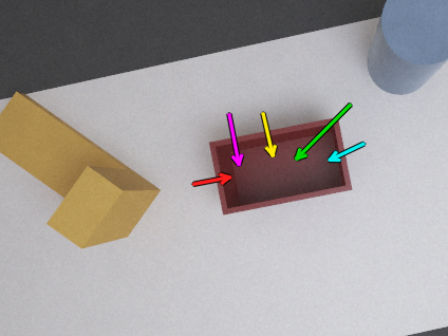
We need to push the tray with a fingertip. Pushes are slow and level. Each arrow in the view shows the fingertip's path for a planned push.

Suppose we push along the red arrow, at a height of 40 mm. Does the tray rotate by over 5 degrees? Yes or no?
No

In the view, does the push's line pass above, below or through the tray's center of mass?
Through it

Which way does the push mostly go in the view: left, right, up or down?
right

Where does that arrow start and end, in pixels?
From (193, 184) to (229, 177)
